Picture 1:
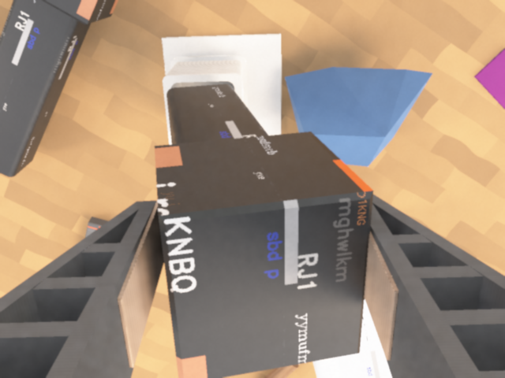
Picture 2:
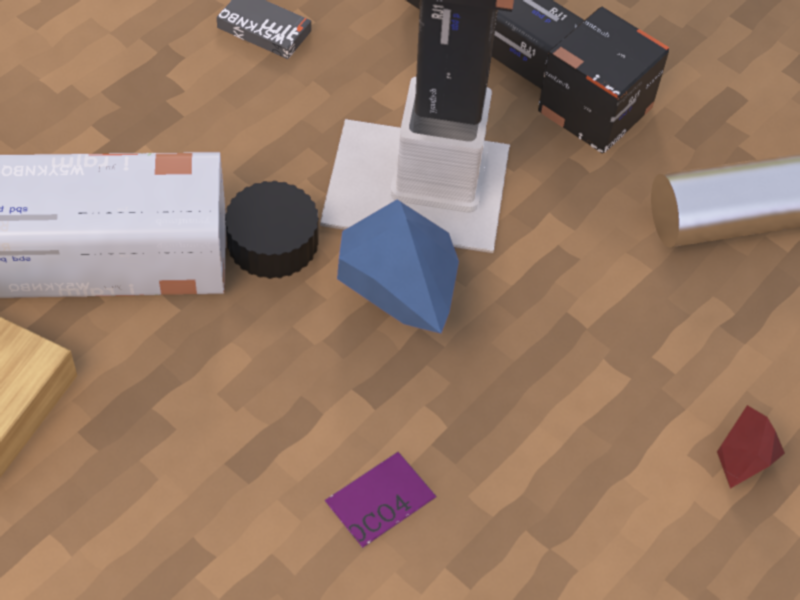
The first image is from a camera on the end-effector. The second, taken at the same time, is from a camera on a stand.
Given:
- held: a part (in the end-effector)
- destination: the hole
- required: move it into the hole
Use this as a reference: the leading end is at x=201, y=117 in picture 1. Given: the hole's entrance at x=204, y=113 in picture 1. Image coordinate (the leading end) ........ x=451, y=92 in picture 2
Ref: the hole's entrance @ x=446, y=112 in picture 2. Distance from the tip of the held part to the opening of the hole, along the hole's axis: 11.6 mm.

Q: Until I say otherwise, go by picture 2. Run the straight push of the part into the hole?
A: No. Tilt the part's rear end 11° further from the camera, pivoting on its leading end. Move the part 1.3 mm to the left. Then push it straight in.
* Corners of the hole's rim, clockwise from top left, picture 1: x=169, y=82, x=234, y=80, x=237, y=142, x=175, y=144
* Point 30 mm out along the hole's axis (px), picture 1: x=197, y=134
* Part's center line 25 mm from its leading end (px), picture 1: x=209, y=136
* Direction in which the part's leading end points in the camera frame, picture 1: [-0.20, -0.40, 0.89]
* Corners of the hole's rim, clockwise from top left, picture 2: x=417, y=82, x=484, y=92, x=475, y=142, x=407, y=132
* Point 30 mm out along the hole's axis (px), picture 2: x=452, y=59
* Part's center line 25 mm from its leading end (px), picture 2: x=455, y=57
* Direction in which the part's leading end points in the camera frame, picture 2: [-0.01, 0.39, 0.92]
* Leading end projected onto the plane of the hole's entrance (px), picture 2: x=449, y=112
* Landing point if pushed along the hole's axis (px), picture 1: x=204, y=110
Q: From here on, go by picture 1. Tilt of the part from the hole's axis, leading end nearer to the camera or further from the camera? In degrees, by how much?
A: 4° further
